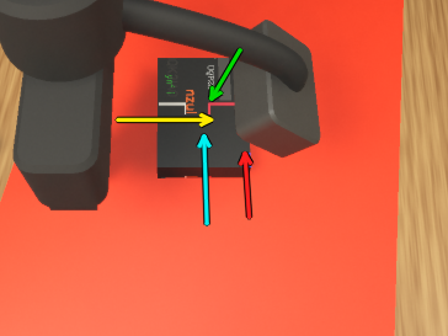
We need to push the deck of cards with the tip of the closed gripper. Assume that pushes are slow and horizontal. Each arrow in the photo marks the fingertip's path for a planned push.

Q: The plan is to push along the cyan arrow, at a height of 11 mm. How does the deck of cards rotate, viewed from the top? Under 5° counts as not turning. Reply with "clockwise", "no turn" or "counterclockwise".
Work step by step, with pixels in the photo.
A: The push goes from [206, 223] to [204, 136].
In the photo, it goes mostly up.
The center of mass is at [201, 116].
The push's line passes through the center of mass.
Pushing up, through the center of mass, slides it with almost no turn.
Answer: no turn
